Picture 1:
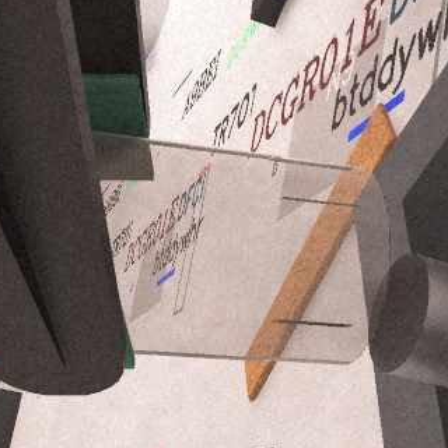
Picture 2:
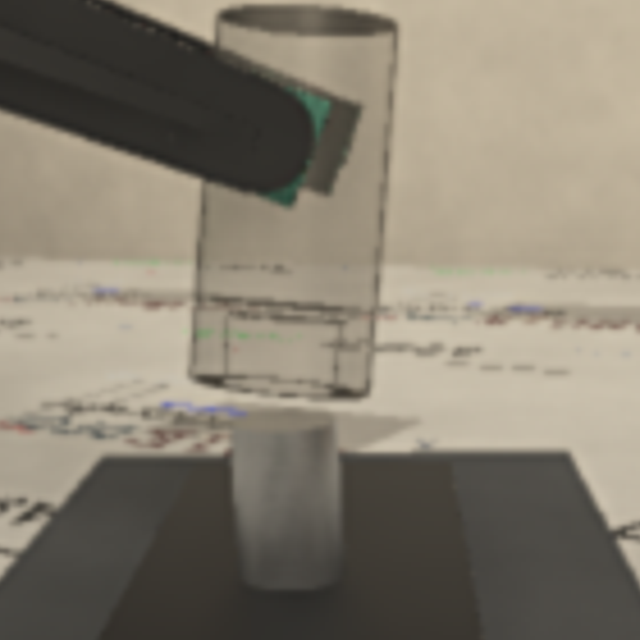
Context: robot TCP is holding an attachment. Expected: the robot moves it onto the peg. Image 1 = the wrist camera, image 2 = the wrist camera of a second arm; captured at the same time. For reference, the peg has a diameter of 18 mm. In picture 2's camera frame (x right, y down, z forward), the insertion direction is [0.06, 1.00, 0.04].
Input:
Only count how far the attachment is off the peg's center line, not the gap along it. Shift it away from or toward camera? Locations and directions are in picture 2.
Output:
Away
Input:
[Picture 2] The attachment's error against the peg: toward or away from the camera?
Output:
Toward
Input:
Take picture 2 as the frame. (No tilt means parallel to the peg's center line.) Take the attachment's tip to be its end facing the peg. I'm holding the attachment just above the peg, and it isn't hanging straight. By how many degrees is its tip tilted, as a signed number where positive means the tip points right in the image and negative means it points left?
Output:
-8°
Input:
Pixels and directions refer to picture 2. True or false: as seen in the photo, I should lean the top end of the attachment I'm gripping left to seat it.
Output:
True
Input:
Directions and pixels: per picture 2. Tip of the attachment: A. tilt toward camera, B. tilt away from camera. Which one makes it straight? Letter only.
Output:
B
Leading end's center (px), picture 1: (349, 266)
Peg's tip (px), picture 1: (397, 312)
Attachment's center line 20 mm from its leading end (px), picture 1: (219, 254)
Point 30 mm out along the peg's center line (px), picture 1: (204, 261)
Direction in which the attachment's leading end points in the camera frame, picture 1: [0.95, 0.08, 0.30]
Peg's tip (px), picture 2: (282, 419)
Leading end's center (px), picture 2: (278, 386)
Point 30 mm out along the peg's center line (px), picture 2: (272, 241)
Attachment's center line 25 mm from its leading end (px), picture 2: (290, 233)
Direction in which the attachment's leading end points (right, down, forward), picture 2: [-0.08, 1.00, -0.04]
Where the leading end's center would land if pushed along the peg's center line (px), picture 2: (280, 429)
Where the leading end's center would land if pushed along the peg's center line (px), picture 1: (390, 277)
